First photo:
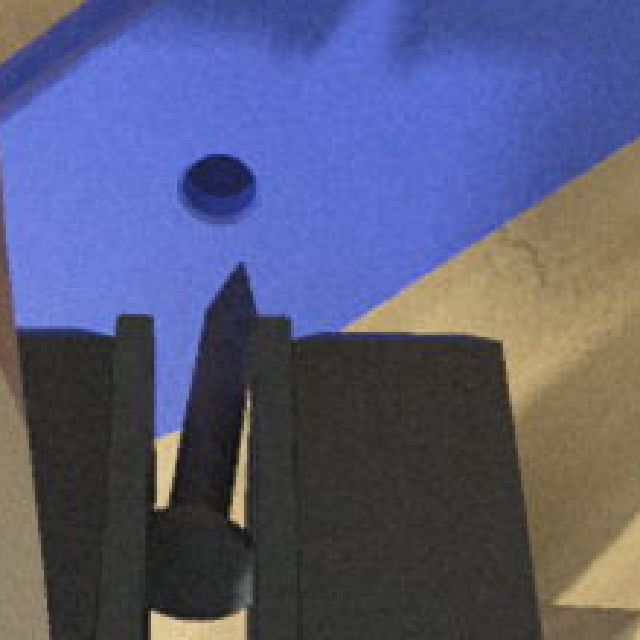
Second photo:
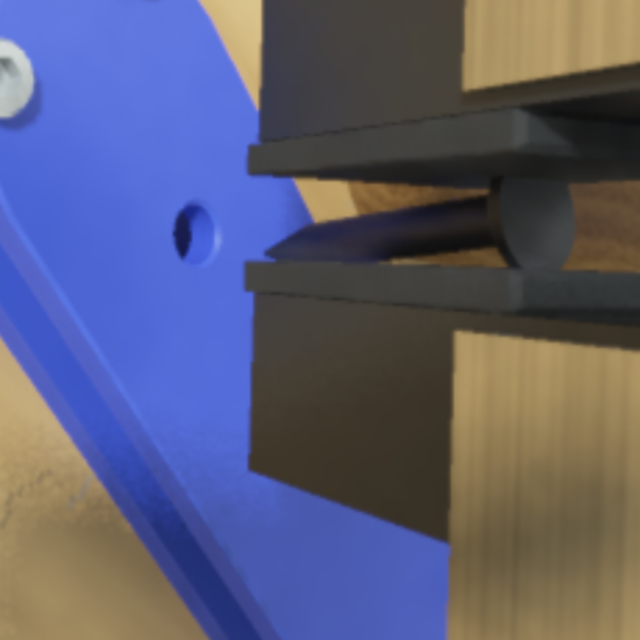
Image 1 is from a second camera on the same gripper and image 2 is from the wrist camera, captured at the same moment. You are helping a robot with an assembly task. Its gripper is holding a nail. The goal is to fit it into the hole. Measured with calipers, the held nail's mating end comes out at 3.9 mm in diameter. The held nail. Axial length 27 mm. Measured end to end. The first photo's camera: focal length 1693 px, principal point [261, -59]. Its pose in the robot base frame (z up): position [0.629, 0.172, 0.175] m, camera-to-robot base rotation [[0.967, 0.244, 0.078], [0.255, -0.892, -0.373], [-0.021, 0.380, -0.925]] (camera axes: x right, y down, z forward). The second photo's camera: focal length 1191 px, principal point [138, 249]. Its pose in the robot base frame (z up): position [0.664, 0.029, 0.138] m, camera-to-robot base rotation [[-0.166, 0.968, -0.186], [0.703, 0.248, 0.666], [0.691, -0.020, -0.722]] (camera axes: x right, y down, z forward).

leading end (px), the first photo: [241, 265]
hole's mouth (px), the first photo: [219, 188]
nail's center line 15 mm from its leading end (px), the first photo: [214, 416]
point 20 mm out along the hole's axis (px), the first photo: [206, 345]
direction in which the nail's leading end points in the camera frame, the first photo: [0.10, -0.49, 0.87]
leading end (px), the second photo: [265, 253]
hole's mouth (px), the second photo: [197, 234]
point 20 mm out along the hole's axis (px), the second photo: [378, 226]
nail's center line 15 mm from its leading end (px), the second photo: [399, 234]
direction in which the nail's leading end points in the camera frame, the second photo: [-0.60, 0.10, 0.80]
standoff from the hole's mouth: 8.9 mm
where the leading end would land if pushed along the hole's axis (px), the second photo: [190, 255]
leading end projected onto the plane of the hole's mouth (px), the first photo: [245, 200]
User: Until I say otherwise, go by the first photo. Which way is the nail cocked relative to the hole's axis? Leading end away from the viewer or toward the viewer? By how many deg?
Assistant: 7 degrees toward
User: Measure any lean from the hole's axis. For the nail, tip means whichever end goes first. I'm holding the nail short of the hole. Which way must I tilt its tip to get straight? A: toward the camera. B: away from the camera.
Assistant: B
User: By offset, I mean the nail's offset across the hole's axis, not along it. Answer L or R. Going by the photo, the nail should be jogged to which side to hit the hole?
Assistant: L
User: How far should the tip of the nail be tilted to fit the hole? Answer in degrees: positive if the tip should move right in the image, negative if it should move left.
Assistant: -4°
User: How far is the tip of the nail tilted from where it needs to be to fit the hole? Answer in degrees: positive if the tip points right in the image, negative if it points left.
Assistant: +4°
